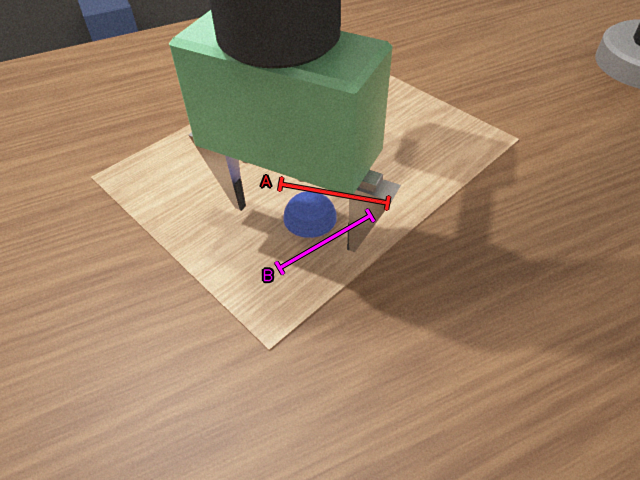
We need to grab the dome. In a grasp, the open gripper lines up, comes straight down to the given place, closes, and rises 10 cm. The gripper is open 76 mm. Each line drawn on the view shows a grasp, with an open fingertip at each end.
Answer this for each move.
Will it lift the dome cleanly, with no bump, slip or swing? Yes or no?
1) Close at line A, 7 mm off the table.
No
